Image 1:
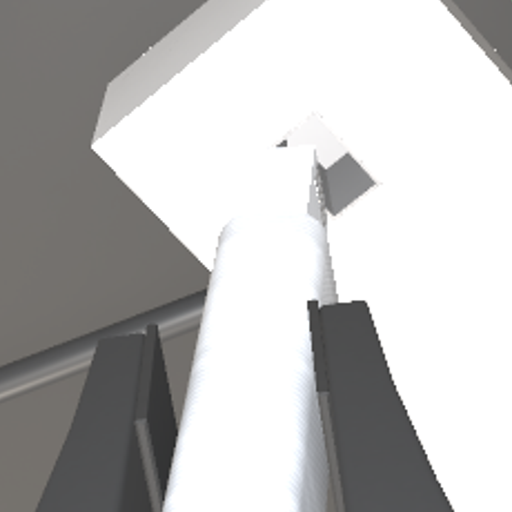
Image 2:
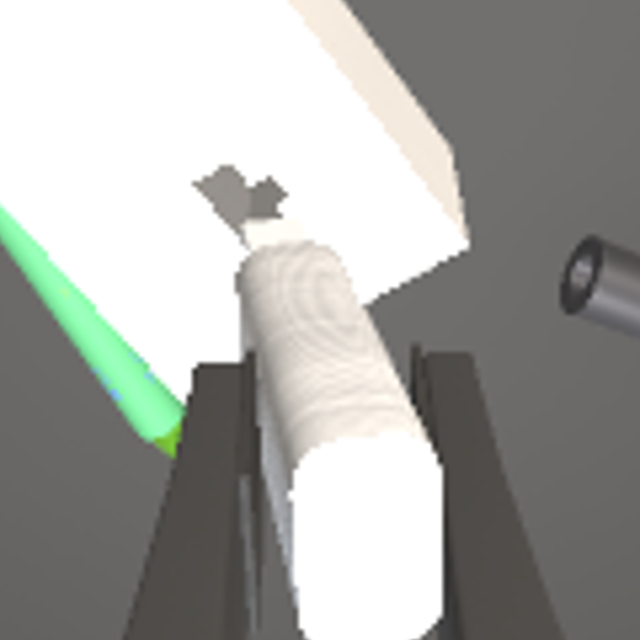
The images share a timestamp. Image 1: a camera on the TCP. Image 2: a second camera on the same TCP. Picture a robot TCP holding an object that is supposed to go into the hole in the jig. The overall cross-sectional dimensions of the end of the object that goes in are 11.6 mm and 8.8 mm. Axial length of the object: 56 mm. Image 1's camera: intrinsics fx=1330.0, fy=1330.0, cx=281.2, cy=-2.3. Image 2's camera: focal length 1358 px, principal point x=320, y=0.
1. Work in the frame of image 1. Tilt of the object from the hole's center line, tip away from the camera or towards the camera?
Towards
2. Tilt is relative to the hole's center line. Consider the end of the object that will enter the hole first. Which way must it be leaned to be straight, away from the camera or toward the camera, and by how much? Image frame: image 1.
Away from the camera, 13°
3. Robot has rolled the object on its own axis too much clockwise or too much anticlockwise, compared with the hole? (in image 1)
clockwise
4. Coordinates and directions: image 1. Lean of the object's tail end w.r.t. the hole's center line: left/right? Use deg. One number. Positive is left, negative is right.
9
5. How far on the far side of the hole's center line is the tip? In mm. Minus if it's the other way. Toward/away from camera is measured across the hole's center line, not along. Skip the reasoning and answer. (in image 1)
-2
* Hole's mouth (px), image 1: x=324, y=166
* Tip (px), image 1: x=293, y=186
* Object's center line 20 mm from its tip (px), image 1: x=276, y=308
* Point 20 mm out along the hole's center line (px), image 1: x=336, y=238
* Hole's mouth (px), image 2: x=241, y=204
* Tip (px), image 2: x=273, y=267
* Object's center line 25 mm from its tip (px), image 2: x=306, y=363
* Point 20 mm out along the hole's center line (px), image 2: x=233, y=306
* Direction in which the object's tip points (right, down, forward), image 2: [-0.16, -0.18, 0.97]
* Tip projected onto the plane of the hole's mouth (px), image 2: x=274, y=218
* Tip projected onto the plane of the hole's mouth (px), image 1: x=290, y=154
